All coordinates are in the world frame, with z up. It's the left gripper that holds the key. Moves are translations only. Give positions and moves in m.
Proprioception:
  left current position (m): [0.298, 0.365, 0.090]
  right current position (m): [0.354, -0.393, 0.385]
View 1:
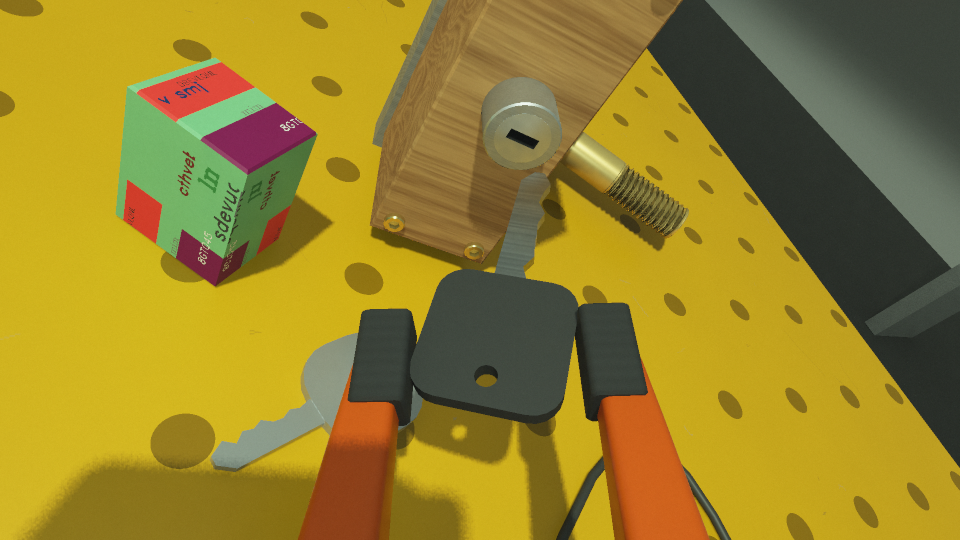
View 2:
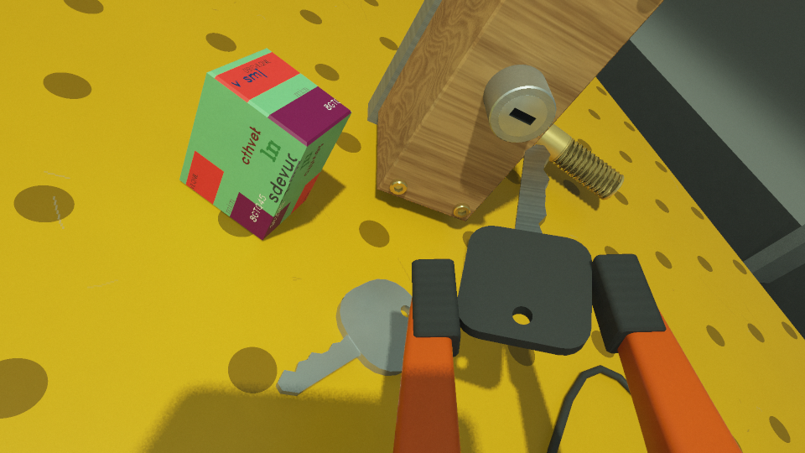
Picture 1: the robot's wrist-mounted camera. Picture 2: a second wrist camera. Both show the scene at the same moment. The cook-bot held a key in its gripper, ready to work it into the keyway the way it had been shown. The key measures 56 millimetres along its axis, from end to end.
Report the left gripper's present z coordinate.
0.090 m
